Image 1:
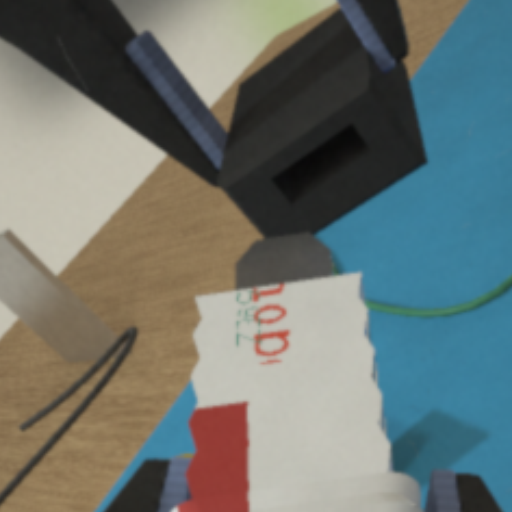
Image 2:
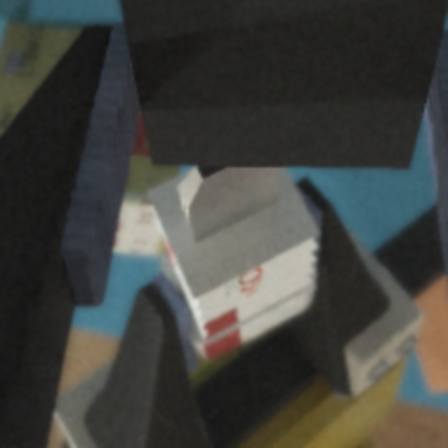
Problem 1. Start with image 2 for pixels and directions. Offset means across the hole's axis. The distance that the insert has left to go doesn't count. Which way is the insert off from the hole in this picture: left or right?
left
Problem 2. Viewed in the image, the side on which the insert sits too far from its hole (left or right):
Left
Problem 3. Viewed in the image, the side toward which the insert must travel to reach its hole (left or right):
Right
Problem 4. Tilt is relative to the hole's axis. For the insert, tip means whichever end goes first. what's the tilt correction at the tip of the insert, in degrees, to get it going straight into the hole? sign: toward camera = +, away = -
-7.9°
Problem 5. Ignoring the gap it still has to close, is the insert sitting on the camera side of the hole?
No
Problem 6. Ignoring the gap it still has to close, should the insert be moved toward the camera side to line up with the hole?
Yes
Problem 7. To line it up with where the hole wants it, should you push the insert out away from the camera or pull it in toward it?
Pull in
